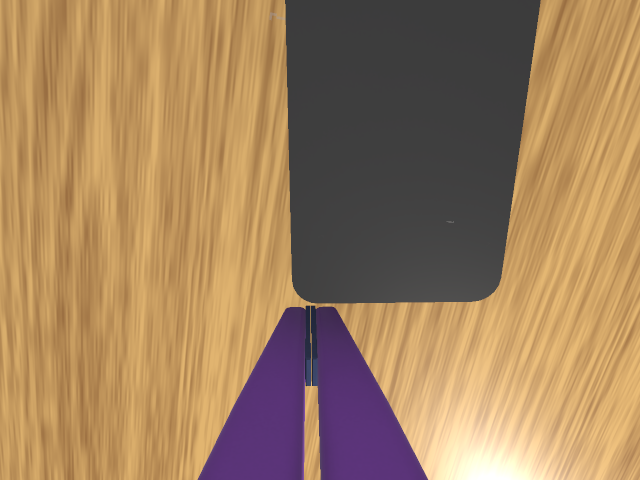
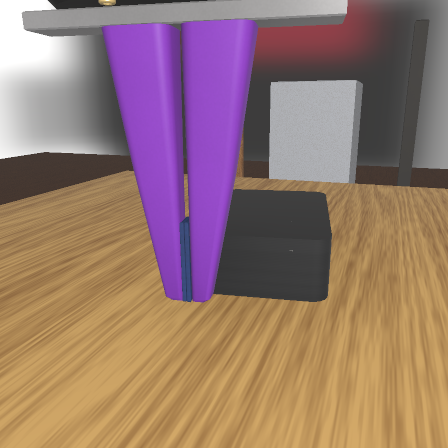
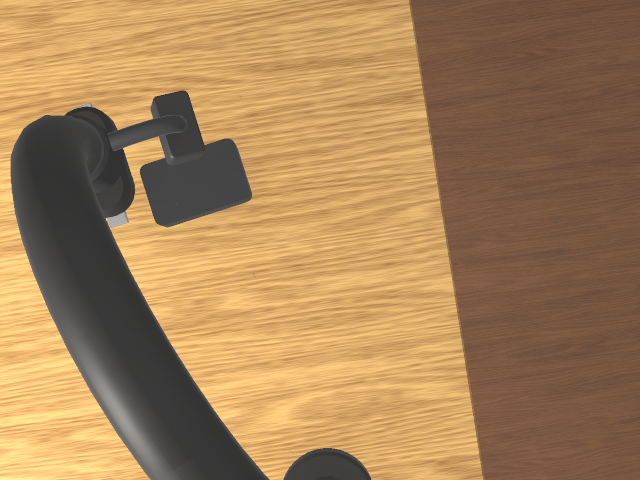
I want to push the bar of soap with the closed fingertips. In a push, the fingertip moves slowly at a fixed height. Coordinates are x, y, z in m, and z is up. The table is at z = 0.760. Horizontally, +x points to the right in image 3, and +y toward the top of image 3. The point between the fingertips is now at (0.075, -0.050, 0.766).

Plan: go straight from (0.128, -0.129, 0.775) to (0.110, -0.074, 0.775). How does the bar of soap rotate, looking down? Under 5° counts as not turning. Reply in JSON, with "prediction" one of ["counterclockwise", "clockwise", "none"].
{"prediction": "clockwise"}
